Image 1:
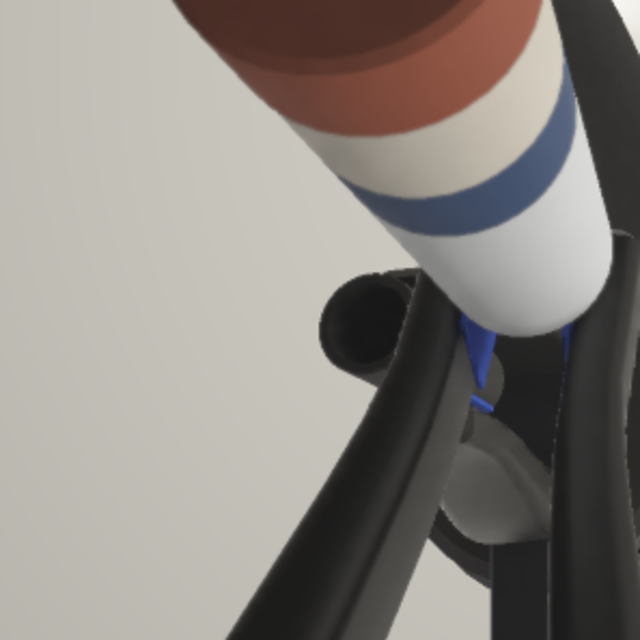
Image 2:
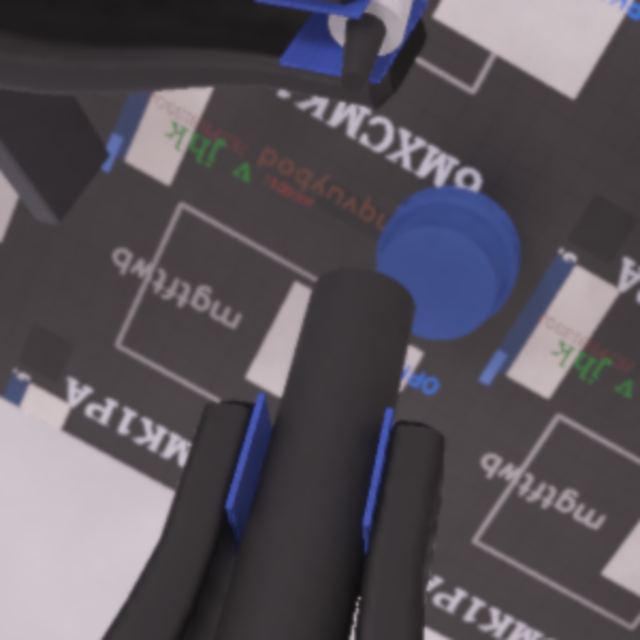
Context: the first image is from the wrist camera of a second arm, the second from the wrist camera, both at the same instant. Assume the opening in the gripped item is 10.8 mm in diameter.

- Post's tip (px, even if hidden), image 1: (553, 298)
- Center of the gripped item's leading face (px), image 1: (368, 322)
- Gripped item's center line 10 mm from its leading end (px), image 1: (392, 337)
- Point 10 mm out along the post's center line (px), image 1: (562, 314)
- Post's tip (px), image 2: (353, 81)
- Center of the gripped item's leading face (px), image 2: (363, 300)
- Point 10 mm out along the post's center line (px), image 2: (339, 144)
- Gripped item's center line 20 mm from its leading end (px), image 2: (332, 431)
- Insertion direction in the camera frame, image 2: [0.08, -0.80, 0.59]
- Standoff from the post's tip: 13.1 mm
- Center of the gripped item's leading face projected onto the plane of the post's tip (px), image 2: (379, 221)
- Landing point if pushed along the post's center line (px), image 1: (339, 301)
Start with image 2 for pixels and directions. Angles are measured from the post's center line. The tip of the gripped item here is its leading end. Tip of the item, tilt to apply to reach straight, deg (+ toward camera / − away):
4°
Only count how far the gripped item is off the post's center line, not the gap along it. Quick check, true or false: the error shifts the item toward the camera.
False
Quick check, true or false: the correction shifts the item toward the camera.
True
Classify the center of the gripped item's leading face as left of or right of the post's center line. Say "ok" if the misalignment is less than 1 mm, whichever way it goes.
Right
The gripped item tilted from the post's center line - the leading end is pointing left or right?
Right
